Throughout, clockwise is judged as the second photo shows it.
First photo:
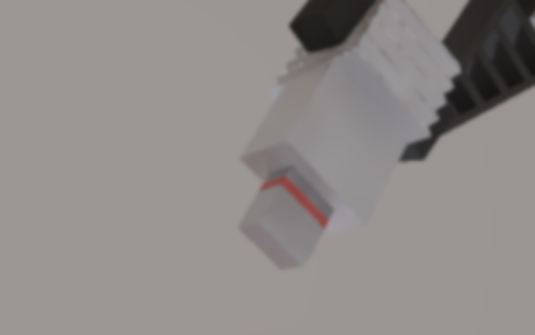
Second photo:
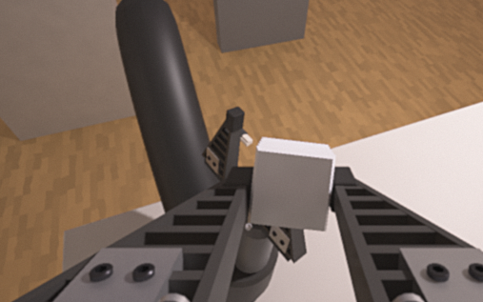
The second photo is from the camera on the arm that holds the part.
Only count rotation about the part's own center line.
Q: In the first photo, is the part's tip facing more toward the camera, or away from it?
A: Toward

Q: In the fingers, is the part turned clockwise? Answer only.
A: Yes

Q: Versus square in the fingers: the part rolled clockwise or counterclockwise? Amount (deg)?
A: 7° clockwise
